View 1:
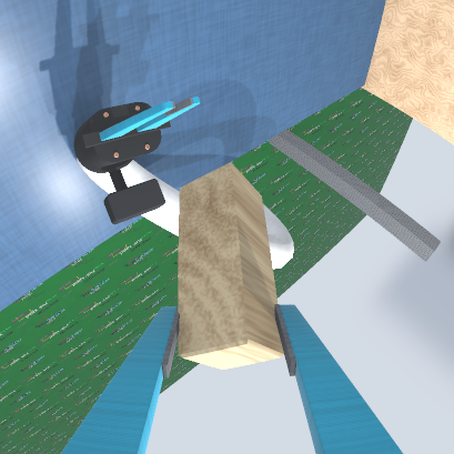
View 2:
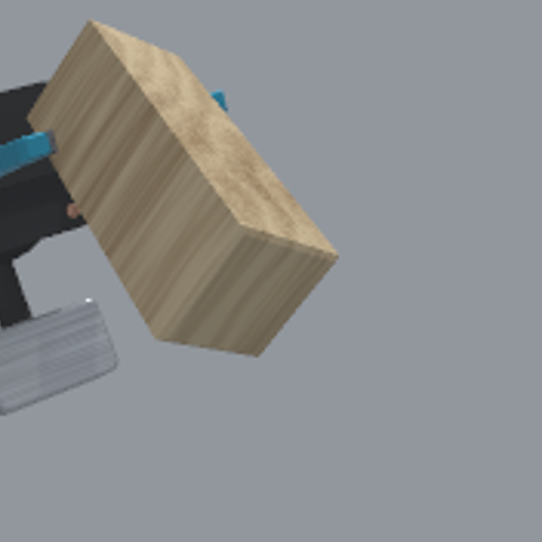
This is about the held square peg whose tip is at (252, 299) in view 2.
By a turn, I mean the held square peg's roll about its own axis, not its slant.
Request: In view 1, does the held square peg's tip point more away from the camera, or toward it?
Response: away

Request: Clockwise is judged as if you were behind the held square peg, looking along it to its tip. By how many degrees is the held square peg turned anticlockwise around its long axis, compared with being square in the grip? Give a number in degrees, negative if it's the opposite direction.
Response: 32

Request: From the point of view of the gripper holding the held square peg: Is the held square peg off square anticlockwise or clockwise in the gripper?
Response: anticlockwise

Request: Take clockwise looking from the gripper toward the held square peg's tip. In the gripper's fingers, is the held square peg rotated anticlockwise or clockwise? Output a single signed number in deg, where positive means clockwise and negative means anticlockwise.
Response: -32

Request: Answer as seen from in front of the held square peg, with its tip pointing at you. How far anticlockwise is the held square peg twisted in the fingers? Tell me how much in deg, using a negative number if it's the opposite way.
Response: -32
